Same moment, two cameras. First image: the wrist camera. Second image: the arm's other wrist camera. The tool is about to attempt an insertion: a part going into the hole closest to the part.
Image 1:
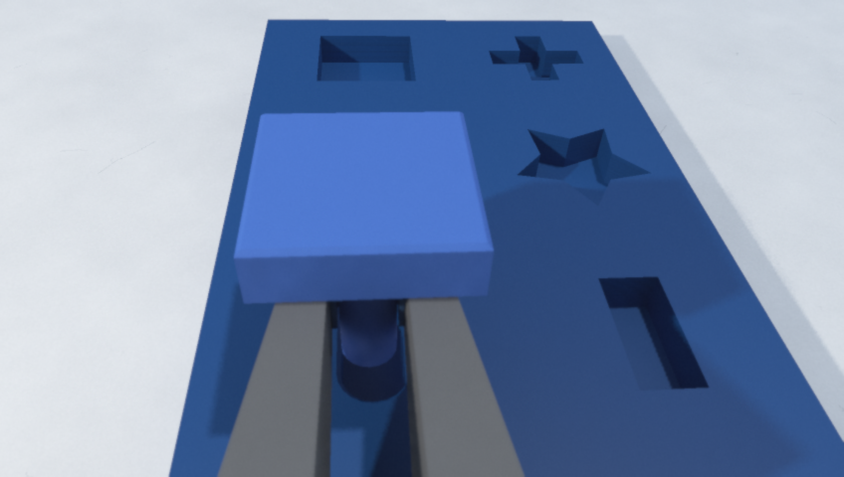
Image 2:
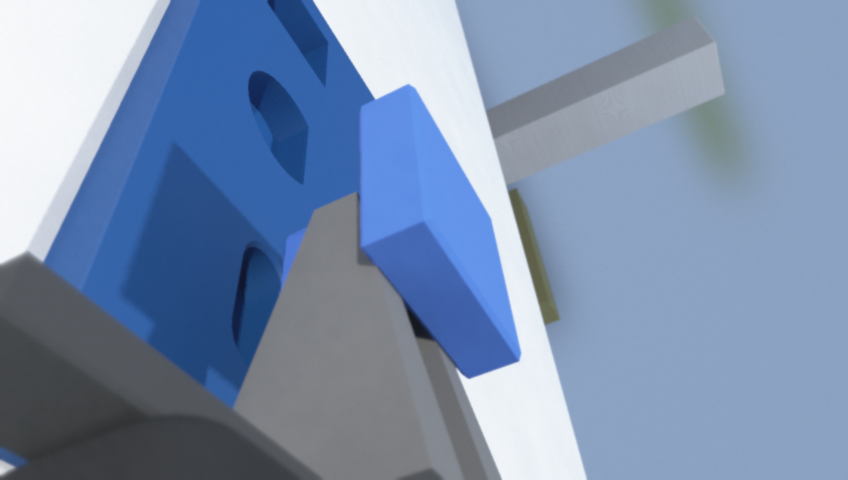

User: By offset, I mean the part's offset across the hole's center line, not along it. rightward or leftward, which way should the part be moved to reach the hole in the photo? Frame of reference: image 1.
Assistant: rightward
